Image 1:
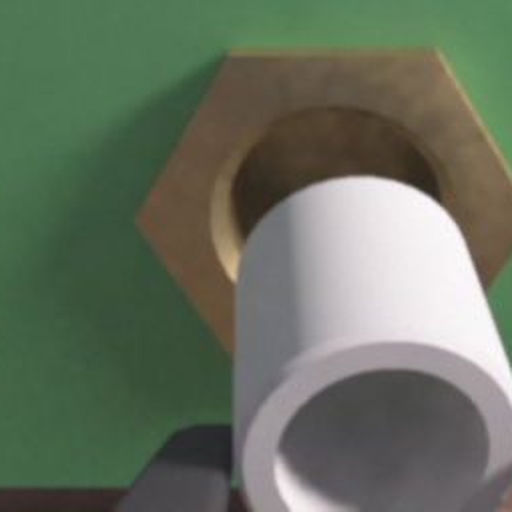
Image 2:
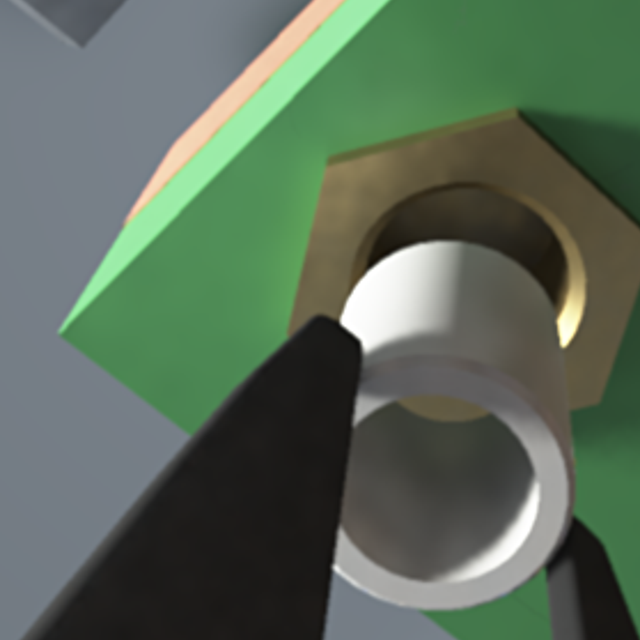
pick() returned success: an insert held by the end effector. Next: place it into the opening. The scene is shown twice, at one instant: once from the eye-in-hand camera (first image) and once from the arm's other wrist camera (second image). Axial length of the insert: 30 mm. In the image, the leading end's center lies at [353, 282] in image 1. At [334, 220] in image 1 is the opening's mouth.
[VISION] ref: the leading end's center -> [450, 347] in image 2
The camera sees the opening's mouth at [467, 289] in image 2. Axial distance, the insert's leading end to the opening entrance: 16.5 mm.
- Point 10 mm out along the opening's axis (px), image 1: [331, 258]
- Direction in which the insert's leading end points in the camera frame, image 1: [-0.12, -0.34, 0.93]
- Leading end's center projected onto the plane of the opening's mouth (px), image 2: [450, 279]
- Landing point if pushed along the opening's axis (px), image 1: [355, 217]

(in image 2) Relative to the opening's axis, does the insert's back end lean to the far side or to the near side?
Near side

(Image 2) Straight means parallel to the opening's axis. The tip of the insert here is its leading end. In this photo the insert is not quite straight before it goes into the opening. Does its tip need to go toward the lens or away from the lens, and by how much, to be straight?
Toward the lens, 6.7°

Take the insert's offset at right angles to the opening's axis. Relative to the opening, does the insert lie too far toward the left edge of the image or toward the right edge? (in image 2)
It lies too far toward the left edge.

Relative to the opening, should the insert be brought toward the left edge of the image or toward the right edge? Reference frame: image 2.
It should be brought toward the right edge.

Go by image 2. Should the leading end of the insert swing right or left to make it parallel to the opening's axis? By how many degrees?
2.9° left

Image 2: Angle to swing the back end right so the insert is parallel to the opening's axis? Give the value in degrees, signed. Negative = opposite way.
+2.9

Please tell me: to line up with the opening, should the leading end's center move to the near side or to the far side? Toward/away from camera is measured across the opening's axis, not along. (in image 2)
Far side

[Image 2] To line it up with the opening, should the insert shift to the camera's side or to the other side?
the other side

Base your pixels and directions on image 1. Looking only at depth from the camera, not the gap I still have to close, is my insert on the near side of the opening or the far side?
It's on the near side.

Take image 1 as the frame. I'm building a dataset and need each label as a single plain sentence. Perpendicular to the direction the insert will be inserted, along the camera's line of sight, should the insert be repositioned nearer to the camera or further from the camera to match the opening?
It should be repositioned further from the camera.

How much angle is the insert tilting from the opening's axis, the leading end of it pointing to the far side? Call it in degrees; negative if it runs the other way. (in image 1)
-2.3

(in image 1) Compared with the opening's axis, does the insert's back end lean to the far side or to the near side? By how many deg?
2.3° to the far side
